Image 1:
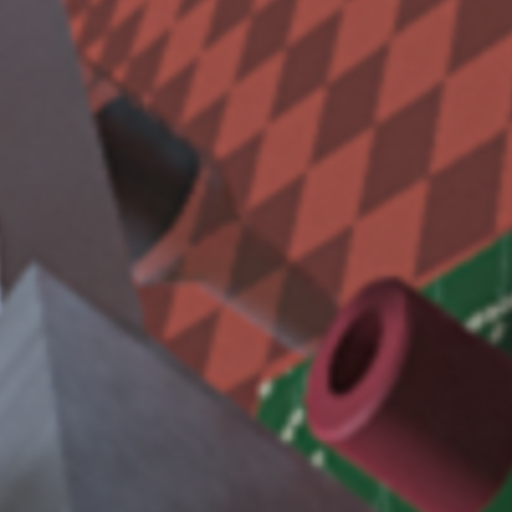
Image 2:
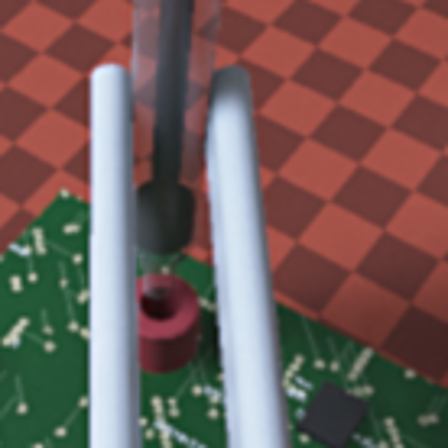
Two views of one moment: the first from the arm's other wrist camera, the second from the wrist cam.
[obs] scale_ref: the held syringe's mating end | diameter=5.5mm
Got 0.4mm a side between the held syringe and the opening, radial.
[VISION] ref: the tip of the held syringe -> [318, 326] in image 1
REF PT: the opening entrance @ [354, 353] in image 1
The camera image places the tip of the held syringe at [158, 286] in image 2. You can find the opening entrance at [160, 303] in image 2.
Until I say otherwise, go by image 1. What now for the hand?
Shift the held syringe 1.4 mm toward the camera. Then slide it straight in.

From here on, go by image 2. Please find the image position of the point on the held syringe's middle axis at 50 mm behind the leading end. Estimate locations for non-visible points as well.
[174, 38]

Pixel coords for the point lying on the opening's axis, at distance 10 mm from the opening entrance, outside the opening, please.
[160, 263]

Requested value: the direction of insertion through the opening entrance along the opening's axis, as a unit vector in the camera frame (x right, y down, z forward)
[0.04, 0.66, 0.75]

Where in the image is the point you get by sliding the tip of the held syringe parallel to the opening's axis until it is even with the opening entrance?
[158, 296]

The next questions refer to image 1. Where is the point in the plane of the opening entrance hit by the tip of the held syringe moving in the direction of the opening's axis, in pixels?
[347, 346]

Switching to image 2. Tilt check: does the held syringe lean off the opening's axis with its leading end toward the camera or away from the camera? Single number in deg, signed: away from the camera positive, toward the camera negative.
0
